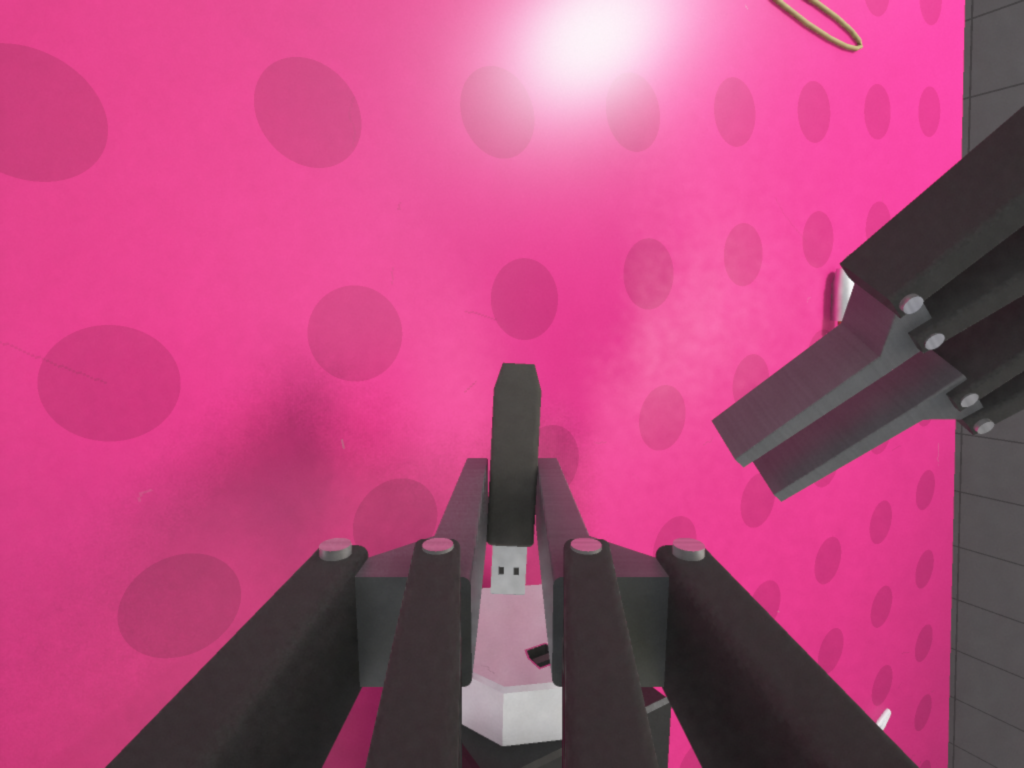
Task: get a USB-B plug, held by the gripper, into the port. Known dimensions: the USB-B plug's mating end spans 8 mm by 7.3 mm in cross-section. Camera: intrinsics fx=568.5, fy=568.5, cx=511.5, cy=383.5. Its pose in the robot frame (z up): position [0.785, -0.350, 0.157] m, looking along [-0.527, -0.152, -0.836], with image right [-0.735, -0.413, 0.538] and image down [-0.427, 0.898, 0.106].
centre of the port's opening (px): [544, 654]
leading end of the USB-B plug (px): [507, 588]
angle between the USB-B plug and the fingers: 96°
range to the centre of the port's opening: 16.0 cm
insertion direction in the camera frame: [-0.02, 0.99, 0.11]
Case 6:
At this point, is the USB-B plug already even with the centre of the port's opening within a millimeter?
no
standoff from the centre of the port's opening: 20.5 mm
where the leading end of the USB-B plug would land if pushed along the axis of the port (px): [505, 668]
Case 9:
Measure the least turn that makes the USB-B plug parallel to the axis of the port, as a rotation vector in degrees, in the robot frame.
[-2, -1, 3]
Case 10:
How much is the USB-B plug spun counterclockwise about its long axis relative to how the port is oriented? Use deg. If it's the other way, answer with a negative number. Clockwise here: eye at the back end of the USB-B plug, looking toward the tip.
-32
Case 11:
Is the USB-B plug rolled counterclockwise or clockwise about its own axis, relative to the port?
clockwise
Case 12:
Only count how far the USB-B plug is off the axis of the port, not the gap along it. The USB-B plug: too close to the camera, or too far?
Too close
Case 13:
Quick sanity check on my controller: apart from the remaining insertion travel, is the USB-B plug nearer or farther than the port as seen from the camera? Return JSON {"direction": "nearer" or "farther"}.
{"direction": "nearer"}
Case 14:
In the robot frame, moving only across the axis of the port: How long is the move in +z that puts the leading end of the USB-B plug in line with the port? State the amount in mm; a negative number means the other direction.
0.2
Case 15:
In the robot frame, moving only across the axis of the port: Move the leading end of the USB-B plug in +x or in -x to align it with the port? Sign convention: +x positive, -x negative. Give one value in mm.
-10.2
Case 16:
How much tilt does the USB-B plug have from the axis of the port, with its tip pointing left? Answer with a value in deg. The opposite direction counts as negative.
1
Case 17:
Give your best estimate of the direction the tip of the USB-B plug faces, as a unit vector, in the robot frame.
[-0.42, 0.91, 0.04]
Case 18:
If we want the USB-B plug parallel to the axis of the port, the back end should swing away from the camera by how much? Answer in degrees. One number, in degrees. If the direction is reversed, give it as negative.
-4
